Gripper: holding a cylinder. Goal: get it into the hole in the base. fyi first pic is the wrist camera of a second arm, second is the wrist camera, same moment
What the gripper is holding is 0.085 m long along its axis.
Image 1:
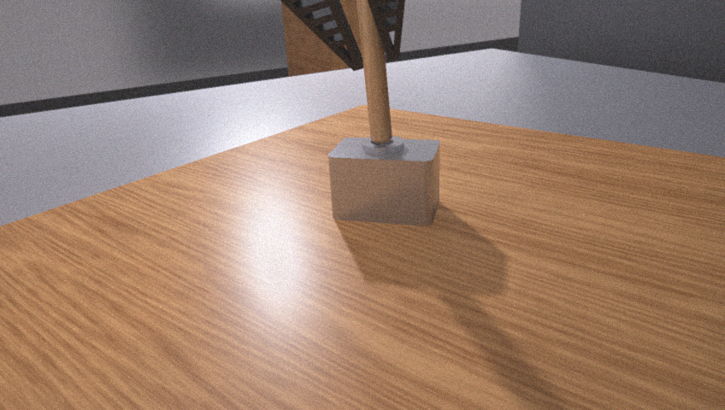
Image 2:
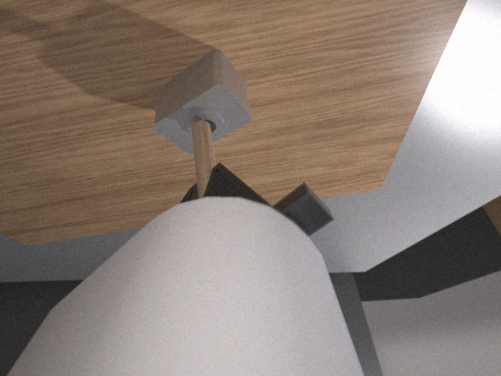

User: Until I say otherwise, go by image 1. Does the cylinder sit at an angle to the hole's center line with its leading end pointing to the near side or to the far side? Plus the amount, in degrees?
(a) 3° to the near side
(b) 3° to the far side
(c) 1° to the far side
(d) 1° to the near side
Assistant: a

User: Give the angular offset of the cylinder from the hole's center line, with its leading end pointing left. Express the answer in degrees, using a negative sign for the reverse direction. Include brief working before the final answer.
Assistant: Leading end at (381, 141)
50 mm back along its center line: (372, 42)
If it were straight, that would be at (378, 42)
The difference has a component of 6.4 px left
At about 2.05 px/mm, that's 6.4 / 2.05 = 3.1 mm
Its rear end leans asin(3.1 / 50) = 4° that way, so its leading end points right
So: -4

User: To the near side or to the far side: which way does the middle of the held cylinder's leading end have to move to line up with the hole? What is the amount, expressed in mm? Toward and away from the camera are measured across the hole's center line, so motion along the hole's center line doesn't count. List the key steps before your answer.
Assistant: Image 1: leading end at (381, 141), hole at (382, 141)
Image 2: leading end at (200, 125), hole at (206, 127)
Let g be the gap along the axis, d the offset away from image 1's camera, and s the offset to the right in image 1
s ≈ -0.4 mm
In image 1 it looks 0.1 mm out along the axis: 0.96 g + 0.3 d = 0.1
In image 2 it looks -3.2 mm across the axis (right is positive): 0.79 d - 0.61 s = -3.2
Solving: g = 1.5 mm, d = -4.4 mm
So: Far side, 4.4 mm
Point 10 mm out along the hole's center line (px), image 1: (382, 123)
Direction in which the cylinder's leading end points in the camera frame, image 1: [0.11, 0.93, 0.35]
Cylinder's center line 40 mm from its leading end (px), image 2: (207, 177)
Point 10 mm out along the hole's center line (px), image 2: (206, 139)
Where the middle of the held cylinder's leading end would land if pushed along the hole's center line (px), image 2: (200, 123)
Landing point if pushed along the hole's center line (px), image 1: (382, 143)

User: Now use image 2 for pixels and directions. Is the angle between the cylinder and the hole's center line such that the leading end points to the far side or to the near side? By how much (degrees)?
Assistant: Far side, 1°

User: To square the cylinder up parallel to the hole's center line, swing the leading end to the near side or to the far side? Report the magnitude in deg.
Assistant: Near side, 1°
